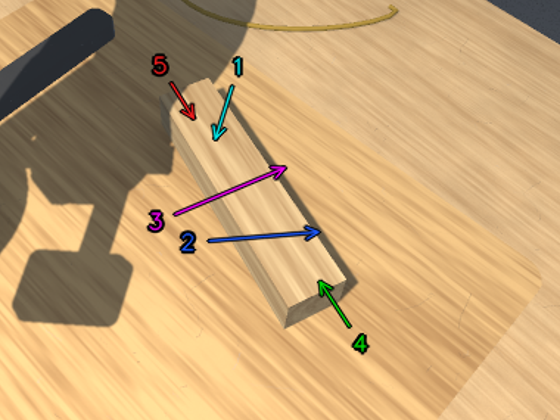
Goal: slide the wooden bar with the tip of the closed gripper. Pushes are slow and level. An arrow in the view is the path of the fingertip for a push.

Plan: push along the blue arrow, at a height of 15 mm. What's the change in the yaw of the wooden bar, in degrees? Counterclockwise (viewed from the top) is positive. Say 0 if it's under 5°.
33
